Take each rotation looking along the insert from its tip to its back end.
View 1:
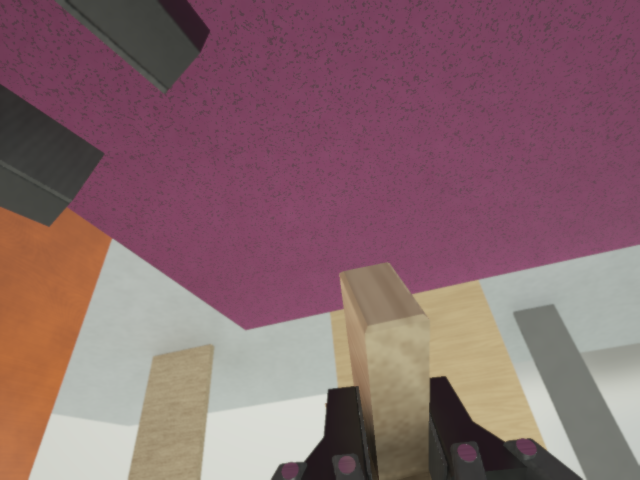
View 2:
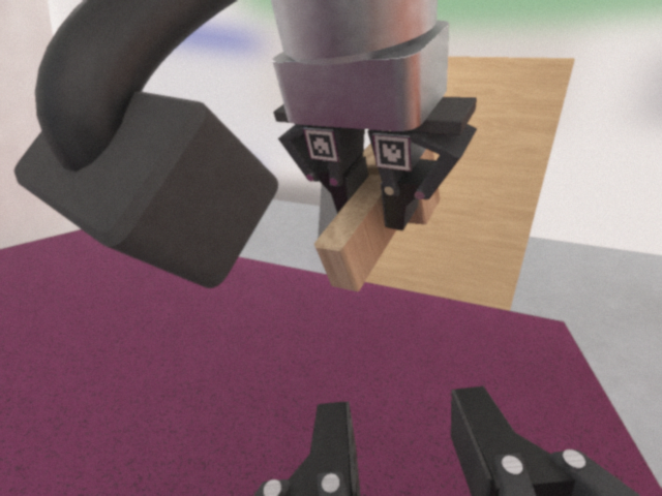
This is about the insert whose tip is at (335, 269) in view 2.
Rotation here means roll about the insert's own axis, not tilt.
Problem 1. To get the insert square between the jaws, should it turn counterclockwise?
no
